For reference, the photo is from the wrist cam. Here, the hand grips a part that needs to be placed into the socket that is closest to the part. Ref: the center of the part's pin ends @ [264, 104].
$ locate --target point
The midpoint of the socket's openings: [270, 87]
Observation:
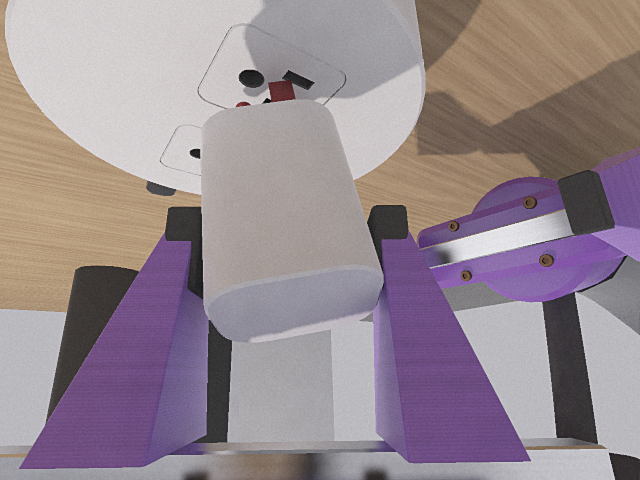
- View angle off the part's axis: 37 degrees
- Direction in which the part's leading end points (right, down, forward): [-0.18, -0.82, 0.54]
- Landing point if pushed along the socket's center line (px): [264, 96]

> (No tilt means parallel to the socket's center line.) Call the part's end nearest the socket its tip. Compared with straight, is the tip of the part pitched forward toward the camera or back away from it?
The tip is pitched back away from the camera.

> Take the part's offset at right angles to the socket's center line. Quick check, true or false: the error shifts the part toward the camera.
False

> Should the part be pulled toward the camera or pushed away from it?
pulled

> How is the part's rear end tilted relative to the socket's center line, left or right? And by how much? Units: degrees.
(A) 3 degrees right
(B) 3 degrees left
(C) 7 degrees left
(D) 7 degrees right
D

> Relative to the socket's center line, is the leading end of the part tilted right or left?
Left

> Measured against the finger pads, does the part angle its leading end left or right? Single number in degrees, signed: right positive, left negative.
-10

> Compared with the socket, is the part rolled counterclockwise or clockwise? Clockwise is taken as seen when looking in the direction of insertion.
Counterclockwise

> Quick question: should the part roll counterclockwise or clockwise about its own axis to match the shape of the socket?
Clockwise
